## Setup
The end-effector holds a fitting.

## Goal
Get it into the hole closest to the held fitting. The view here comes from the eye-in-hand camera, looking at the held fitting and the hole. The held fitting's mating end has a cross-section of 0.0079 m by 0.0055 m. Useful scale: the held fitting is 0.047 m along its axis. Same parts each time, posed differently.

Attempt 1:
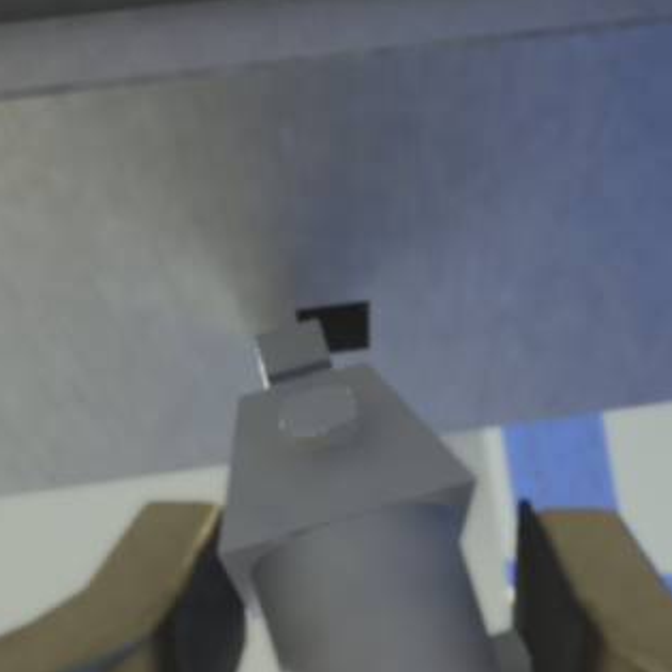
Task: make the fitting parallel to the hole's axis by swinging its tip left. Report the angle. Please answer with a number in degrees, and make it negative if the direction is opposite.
-8
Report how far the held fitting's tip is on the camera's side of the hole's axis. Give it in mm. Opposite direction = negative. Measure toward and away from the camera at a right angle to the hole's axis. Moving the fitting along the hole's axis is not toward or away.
0.7
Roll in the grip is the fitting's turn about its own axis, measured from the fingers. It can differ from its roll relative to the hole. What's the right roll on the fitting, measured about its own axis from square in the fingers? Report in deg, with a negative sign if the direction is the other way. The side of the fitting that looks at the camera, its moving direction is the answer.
0
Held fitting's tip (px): (289, 348)
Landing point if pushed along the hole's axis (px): (287, 333)

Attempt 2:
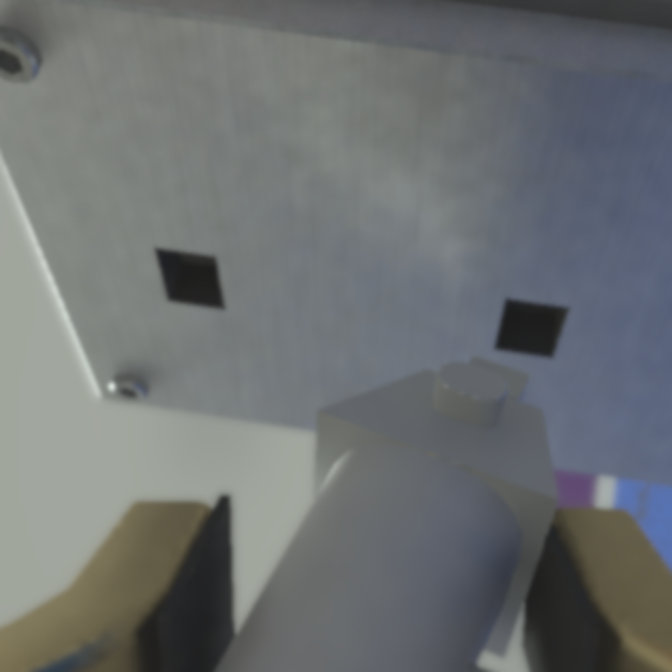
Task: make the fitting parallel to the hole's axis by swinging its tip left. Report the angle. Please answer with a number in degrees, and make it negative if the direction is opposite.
14
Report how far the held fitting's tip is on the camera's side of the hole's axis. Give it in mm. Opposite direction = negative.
3.0
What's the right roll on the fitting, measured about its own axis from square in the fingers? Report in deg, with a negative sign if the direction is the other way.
5
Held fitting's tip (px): (494, 394)
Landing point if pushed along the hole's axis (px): (504, 308)

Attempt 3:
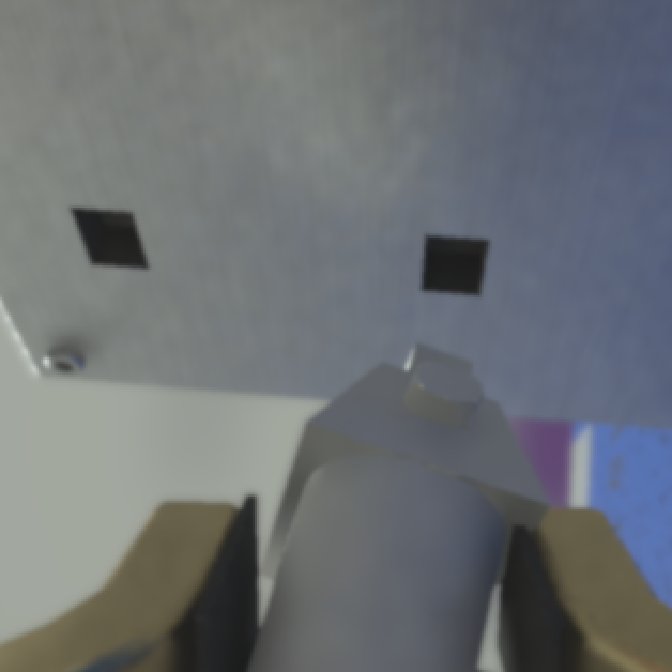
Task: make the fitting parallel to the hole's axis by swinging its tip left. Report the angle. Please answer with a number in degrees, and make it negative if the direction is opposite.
7
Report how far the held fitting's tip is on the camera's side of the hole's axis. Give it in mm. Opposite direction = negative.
0.1
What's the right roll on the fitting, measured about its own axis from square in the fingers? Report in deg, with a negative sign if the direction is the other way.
15
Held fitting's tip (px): (432, 379)
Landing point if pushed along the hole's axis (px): (441, 265)

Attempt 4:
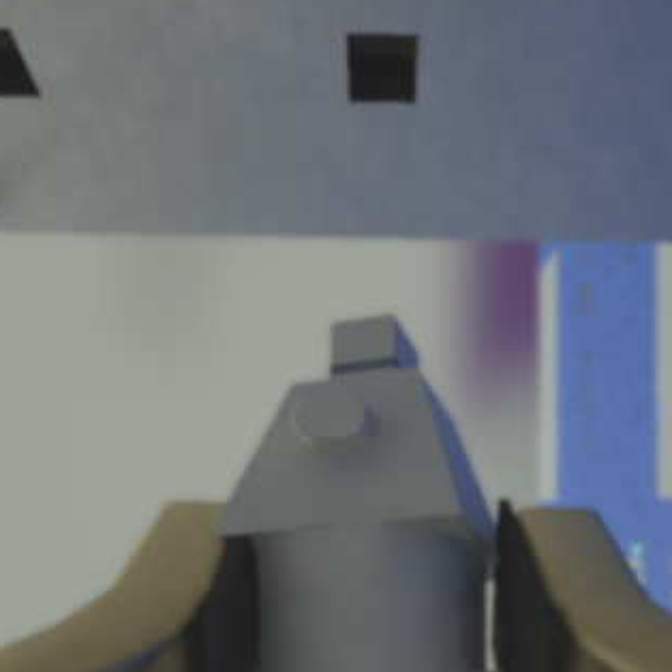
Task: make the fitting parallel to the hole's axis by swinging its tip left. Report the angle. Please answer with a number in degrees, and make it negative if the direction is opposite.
-1
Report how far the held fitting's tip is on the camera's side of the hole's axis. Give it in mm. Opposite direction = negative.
-5.7
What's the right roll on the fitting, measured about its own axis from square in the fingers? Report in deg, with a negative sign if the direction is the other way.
-18
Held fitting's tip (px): (376, 337)
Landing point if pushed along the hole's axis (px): (381, 112)

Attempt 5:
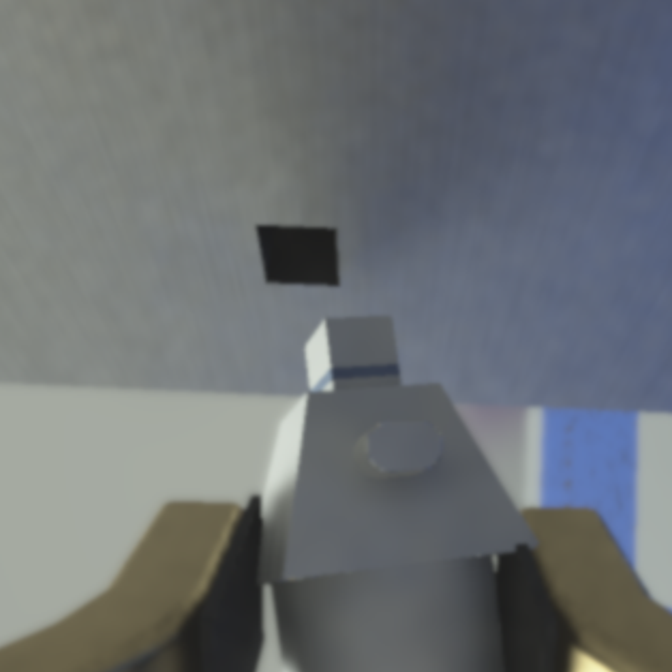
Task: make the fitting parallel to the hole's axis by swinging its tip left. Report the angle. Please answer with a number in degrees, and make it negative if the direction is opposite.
-11
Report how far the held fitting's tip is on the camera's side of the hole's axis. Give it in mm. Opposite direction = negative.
-2.5
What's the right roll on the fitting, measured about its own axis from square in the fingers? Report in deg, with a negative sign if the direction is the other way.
16
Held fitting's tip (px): (346, 330)
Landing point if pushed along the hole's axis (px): (350, 277)

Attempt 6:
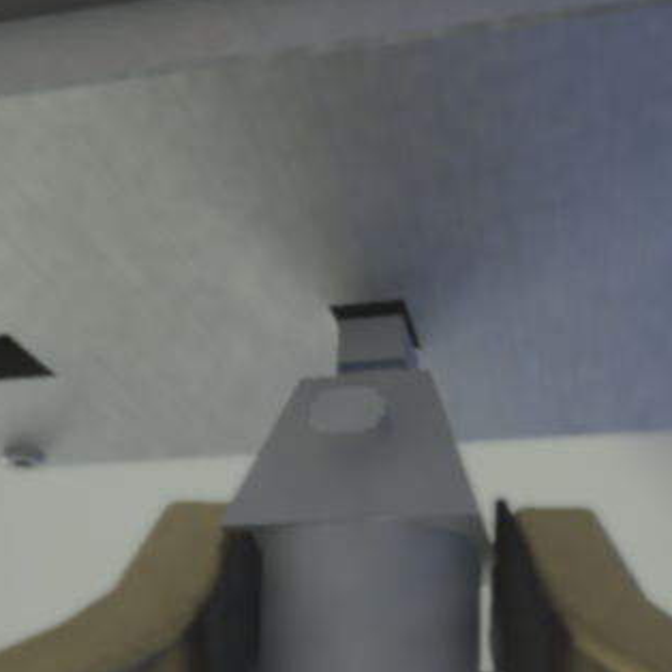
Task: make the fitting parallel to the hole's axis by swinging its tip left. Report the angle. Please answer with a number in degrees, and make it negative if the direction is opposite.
0
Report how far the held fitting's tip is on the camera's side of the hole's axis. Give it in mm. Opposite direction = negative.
-1.7
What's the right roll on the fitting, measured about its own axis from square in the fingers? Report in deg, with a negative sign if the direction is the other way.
-12
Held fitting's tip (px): (379, 338)
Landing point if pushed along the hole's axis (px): (379, 337)

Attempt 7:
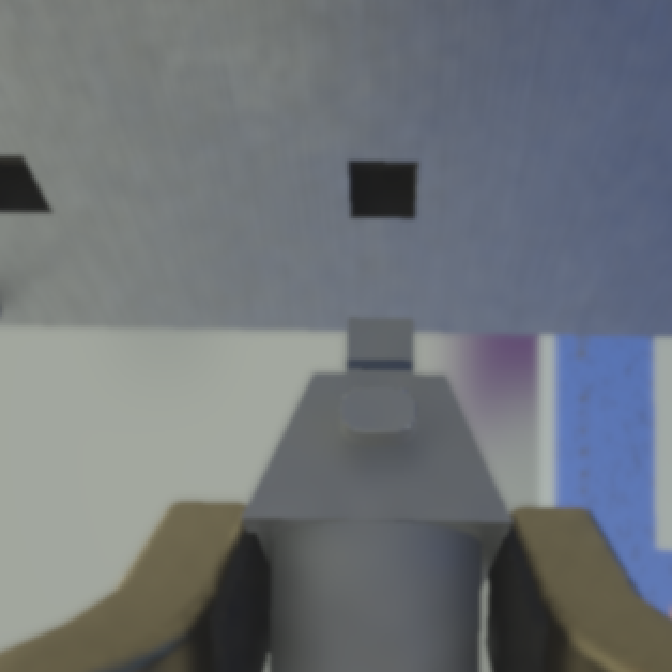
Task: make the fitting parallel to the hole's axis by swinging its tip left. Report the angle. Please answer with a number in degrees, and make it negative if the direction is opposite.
0
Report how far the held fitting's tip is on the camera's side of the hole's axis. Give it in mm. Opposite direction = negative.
0.0
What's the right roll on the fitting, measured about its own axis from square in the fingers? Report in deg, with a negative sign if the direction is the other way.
0
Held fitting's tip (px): (380, 338)
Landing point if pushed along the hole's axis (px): (383, 191)

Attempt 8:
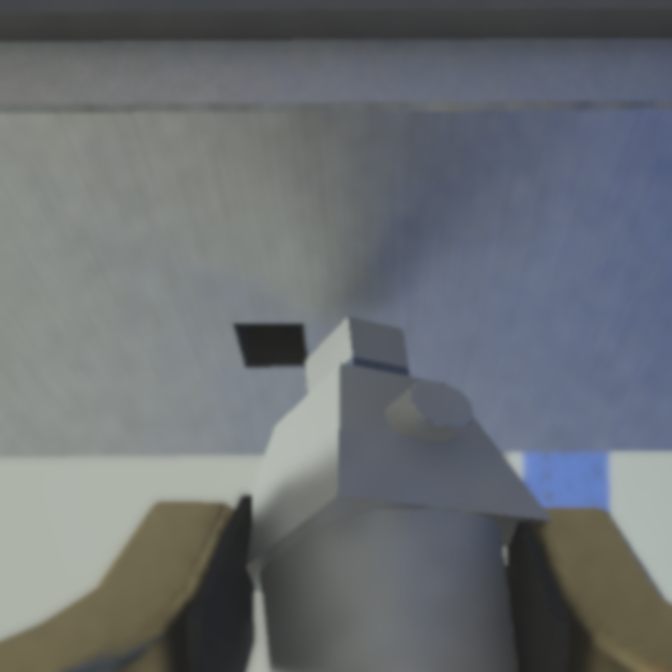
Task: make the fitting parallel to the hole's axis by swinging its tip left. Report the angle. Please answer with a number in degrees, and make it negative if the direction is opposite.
-5
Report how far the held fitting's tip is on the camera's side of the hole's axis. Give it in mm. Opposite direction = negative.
5.3
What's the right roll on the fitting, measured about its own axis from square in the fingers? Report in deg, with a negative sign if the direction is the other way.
31
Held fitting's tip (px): (353, 343)
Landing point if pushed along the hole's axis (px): (353, 320)
